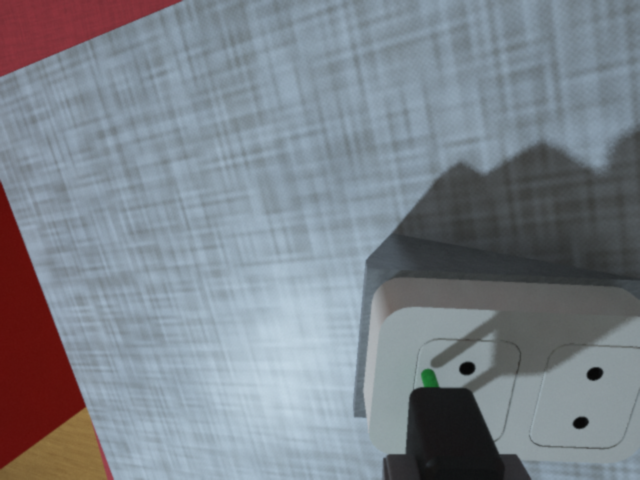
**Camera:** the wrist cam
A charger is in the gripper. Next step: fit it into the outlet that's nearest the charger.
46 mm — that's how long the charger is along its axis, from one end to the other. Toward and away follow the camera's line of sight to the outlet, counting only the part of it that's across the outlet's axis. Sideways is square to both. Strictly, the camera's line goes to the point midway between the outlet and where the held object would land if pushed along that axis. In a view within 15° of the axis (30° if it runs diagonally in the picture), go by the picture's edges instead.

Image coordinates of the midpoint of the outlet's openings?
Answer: [462, 393]
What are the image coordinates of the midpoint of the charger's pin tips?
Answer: [425, 399]
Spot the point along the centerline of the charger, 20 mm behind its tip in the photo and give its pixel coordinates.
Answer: [438, 444]
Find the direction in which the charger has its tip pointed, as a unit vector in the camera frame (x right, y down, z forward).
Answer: [0.03, -0.31, 0.95]
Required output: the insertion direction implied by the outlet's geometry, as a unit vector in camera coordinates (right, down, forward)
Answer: [0.00, -0.35, 0.94]
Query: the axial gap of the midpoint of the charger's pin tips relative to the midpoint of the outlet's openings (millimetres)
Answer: 2
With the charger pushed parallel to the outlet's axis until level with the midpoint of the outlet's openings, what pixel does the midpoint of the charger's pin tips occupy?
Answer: [424, 395]
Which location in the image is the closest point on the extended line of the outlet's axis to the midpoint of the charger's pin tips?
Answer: [464, 398]
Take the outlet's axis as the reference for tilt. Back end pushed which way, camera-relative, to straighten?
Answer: Away from the camera.
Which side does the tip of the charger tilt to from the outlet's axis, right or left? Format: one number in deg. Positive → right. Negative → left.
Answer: 1
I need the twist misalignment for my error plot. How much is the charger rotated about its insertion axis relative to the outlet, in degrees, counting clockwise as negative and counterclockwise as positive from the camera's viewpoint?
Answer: 3°
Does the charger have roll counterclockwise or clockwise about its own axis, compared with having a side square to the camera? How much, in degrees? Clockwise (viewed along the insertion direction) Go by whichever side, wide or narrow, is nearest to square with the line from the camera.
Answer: 17° clockwise
